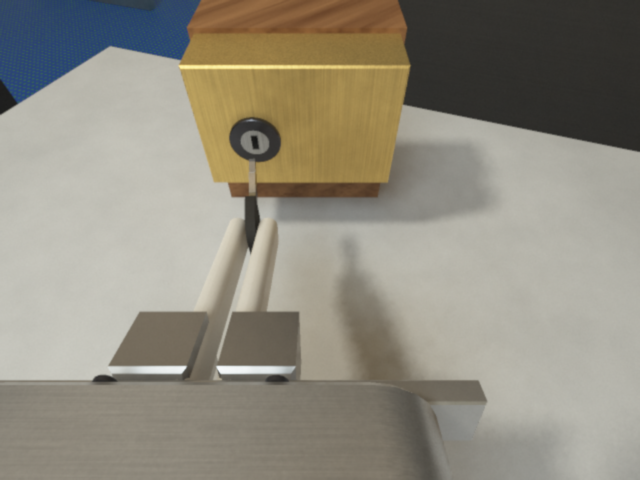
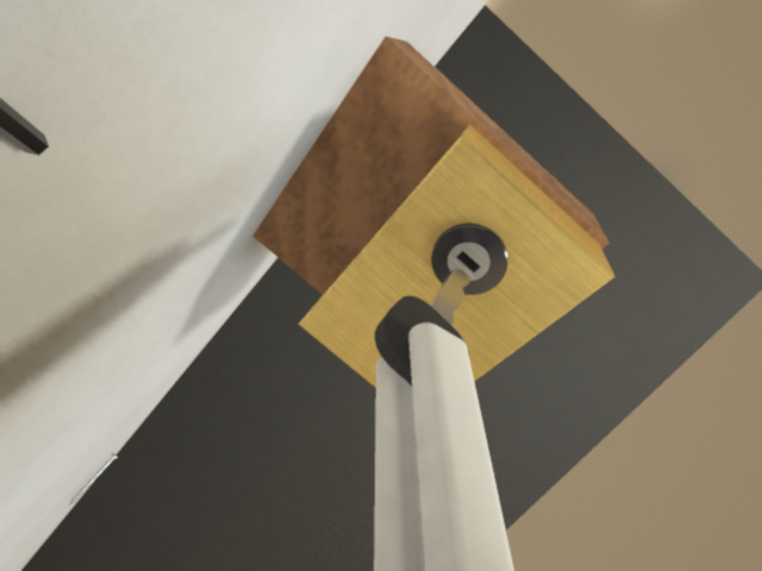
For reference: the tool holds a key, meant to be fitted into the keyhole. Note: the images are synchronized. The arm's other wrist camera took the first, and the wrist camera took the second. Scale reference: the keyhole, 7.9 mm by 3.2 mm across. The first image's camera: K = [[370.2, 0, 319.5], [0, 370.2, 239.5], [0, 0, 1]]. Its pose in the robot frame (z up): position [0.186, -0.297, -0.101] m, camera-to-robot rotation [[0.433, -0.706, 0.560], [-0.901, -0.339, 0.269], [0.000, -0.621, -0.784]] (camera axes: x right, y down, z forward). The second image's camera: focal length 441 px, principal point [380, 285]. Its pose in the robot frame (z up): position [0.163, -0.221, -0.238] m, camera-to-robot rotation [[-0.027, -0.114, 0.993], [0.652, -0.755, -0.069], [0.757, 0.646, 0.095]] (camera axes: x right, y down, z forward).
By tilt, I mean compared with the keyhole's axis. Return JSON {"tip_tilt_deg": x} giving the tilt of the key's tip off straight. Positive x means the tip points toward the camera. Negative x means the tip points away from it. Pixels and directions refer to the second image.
{"tip_tilt_deg": 3}

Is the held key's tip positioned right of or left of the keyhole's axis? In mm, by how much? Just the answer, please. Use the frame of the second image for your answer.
0.7 mm left

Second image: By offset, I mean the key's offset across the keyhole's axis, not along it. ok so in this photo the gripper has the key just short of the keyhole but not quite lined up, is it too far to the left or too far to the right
too far to the left

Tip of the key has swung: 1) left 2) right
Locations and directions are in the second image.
2

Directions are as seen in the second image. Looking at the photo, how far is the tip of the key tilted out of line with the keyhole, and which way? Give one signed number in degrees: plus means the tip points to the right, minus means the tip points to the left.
8°

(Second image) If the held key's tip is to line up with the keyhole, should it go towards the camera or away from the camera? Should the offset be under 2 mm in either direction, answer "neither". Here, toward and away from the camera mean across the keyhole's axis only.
neither

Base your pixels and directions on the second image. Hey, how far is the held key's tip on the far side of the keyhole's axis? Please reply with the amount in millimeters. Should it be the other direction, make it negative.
-0.4
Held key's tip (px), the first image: [252, 160]
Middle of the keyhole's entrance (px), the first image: [255, 142]
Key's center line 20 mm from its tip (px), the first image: [253, 194]
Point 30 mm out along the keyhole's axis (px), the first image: [247, 187]
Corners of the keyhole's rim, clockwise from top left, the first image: [250, 135], [257, 135], [259, 149], [252, 149]
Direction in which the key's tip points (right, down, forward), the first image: [-0.11, -0.83, 0.55]
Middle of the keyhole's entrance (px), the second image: [468, 261]
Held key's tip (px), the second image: [462, 275]
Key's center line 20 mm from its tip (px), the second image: [444, 308]
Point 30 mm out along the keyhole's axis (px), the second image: [458, 306]
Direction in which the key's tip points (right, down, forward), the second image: [0.39, -0.44, 0.81]
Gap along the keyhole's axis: 11.9 mm
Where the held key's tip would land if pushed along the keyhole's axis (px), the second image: [466, 260]
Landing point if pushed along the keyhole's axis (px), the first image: [255, 144]

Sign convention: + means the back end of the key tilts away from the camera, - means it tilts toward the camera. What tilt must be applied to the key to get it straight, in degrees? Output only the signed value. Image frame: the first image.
-3
